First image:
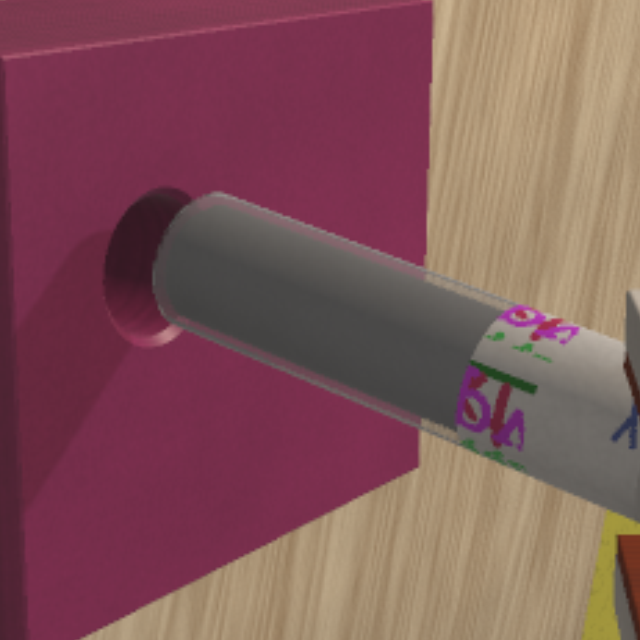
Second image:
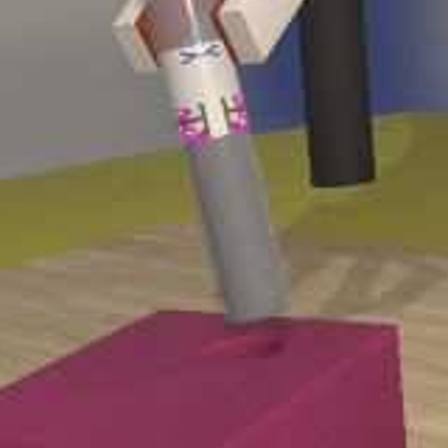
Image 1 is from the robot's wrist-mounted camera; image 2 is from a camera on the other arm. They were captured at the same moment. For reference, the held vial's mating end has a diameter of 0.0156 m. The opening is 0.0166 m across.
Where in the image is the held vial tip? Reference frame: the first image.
(195, 257)

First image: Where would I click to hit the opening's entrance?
(159, 267)

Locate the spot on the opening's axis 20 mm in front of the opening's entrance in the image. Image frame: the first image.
(298, 297)

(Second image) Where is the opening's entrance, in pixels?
(246, 348)

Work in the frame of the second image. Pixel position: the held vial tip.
(259, 313)

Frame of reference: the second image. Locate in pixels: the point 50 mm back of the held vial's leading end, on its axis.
(203, 91)

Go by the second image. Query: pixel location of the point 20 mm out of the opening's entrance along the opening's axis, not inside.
(235, 260)

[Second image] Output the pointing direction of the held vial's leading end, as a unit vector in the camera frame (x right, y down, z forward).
[0.22, 0.94, 0.25]

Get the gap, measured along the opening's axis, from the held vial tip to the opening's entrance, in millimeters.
7.4 mm

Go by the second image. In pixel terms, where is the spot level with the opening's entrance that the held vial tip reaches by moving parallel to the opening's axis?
(262, 345)

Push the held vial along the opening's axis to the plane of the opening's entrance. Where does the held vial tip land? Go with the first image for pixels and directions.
(144, 247)

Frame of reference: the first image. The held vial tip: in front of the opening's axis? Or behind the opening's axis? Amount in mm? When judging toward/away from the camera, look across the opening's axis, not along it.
In front, 3.2 mm

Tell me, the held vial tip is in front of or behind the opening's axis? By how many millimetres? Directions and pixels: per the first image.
In front, 3.2 mm

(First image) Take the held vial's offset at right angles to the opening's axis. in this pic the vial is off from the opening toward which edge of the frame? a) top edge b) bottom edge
a

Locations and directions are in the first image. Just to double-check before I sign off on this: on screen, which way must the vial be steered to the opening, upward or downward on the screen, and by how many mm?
Downward, 1.9 mm

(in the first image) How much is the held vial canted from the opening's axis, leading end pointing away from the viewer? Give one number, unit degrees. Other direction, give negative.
-3

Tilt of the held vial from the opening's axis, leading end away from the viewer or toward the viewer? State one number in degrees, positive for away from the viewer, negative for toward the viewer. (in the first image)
-3

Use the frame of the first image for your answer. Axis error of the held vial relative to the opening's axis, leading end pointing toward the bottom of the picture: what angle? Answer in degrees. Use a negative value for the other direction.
-8

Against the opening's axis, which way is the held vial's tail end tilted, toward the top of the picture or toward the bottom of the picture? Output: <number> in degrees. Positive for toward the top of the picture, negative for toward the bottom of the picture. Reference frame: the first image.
-8
